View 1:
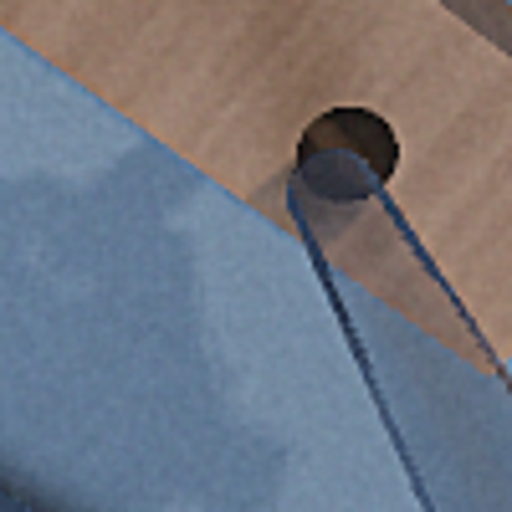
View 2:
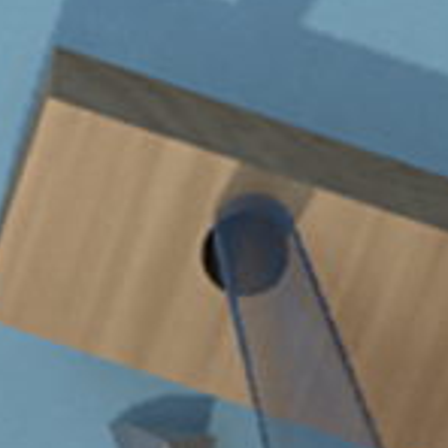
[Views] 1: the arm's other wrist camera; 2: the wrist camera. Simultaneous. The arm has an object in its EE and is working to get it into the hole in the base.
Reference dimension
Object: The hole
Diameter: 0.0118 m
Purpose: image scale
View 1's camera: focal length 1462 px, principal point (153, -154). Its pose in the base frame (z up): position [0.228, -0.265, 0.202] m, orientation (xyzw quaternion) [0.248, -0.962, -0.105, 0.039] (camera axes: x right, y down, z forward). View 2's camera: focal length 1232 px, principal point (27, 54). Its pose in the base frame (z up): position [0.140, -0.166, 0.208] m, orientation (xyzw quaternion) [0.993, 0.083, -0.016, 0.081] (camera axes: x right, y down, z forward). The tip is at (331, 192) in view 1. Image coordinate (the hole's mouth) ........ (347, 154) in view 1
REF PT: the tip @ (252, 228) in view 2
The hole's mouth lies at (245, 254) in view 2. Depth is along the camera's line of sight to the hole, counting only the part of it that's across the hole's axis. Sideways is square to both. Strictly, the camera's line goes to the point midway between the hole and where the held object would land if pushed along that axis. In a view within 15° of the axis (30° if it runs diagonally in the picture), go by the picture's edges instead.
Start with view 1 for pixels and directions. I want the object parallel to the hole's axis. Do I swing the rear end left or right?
left
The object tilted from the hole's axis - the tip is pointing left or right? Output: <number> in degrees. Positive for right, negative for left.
-4
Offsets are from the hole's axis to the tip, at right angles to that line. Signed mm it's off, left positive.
3.1 mm
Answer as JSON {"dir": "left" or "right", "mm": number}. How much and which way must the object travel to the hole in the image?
{"dir": "right", "mm": 3.1}
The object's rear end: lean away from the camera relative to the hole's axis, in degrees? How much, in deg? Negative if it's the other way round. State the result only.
-6
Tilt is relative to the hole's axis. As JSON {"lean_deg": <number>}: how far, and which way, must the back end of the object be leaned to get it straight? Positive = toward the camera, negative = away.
{"lean_deg": -6}
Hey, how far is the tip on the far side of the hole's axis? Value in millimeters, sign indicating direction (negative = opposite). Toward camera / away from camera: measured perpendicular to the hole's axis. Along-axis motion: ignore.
2.9
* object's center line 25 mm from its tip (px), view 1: (379, 277)
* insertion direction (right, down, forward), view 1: [-0.02, -0.22, 0.97]
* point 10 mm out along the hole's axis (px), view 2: (255, 279)
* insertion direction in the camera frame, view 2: [0.05, -0.16, 0.99]
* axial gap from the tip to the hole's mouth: 1.8 mm
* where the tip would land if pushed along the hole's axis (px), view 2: (250, 224)
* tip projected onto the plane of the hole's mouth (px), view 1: (329, 185)
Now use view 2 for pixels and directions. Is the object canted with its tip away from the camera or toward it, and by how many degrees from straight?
Tip toward the camera, 7°
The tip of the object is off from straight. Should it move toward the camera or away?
away
